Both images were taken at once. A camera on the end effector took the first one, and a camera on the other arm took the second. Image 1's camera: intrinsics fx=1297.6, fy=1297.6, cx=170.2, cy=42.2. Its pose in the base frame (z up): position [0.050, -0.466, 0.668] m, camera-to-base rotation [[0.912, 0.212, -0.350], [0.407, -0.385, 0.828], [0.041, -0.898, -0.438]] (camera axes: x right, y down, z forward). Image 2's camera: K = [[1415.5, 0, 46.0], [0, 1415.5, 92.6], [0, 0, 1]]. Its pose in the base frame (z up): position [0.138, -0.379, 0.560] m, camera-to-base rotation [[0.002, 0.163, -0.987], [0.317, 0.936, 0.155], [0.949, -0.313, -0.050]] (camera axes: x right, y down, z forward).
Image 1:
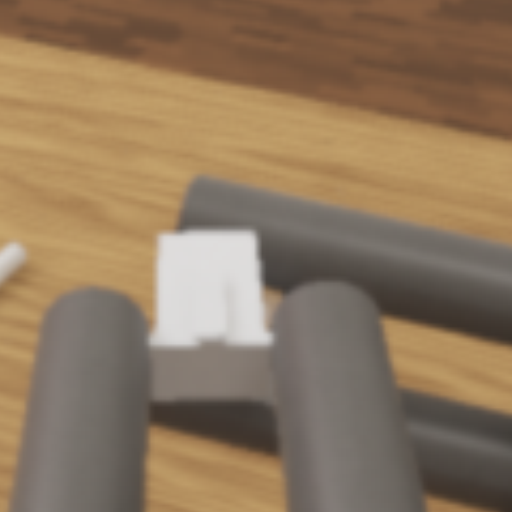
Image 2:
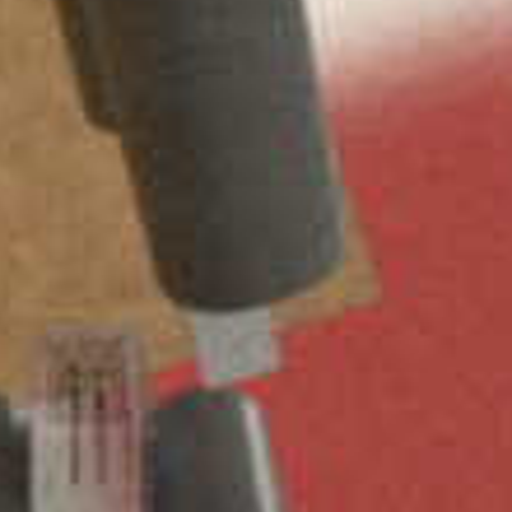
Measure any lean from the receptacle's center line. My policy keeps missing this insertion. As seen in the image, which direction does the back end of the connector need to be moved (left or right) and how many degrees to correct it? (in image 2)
Right, 12 degrees
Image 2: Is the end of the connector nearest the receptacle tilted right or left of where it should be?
right
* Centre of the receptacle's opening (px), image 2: (87, 378)
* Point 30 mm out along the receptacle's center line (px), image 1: (217, 455)
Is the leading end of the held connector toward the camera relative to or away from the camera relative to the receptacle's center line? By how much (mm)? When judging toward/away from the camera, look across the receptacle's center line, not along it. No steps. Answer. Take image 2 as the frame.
Away, 6 mm
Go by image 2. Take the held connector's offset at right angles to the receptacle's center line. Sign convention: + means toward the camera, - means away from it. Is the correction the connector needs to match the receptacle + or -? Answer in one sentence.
The correction is +.
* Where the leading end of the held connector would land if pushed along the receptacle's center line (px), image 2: (224, 347)
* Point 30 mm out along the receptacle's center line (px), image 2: (84, 119)
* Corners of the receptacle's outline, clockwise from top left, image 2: (47, 337), (122, 335), (130, 423), (48, 424)
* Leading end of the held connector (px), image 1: (207, 255)
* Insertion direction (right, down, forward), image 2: [0.02, 0.88, 0.48]
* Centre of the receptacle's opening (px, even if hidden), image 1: (222, 353)
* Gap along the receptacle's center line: 1 mm
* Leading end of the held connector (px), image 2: (224, 337)
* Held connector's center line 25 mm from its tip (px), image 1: (211, 366)
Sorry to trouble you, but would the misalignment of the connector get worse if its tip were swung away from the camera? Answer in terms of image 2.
Yes
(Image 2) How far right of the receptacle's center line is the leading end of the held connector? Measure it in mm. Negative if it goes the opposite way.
14
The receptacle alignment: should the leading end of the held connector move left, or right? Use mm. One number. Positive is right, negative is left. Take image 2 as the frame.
-14
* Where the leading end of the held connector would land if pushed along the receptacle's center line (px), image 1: (207, 252)
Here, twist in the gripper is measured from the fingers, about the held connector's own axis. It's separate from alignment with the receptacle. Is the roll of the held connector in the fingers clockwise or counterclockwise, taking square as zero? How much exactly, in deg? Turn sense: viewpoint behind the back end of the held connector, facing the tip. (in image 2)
0 degrees
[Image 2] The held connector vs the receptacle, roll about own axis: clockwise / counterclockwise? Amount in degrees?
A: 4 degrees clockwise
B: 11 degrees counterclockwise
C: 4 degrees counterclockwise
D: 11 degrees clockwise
B
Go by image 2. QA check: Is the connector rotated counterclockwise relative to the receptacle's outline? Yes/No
Yes
